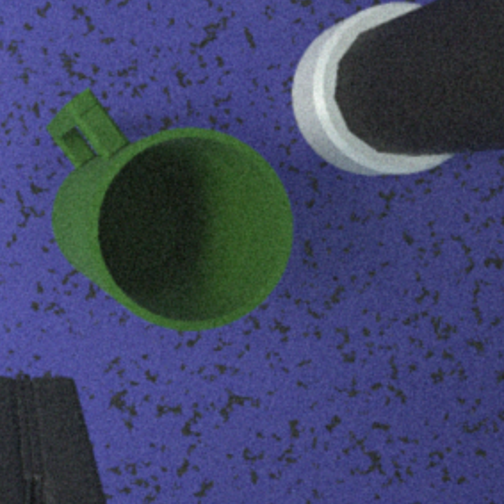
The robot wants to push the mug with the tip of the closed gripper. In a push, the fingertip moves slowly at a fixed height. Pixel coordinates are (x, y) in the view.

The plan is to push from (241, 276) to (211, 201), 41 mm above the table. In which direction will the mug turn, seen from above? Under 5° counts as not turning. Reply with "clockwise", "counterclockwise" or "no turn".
counterclockwise
